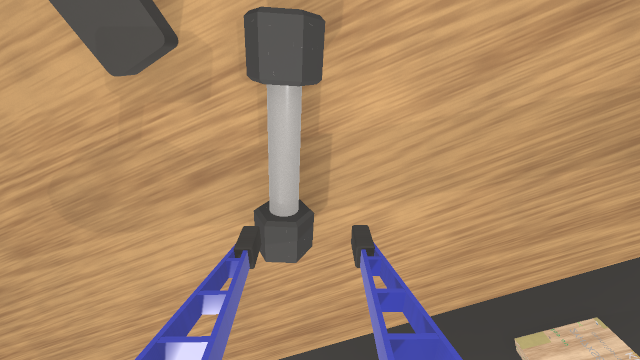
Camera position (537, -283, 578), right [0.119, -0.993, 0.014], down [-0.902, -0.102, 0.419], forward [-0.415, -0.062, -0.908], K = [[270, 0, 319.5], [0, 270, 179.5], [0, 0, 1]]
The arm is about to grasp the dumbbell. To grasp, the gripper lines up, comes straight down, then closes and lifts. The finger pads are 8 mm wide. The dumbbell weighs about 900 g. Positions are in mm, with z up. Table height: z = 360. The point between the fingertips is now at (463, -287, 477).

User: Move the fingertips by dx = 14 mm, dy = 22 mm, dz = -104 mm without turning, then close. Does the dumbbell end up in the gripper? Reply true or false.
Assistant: true

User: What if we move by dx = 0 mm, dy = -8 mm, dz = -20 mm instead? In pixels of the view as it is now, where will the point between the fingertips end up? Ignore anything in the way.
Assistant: (322, 212)

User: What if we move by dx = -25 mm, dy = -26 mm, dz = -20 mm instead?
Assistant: (348, 254)

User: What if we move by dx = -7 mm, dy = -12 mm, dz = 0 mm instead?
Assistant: (330, 249)

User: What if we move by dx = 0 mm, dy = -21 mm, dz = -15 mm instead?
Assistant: (348, 221)

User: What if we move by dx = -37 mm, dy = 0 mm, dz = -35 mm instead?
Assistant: (302, 248)

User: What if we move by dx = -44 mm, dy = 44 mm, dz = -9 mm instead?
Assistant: (217, 283)

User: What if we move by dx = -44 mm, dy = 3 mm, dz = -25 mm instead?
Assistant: (294, 269)

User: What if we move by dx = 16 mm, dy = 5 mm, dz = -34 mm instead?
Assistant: (300, 172)
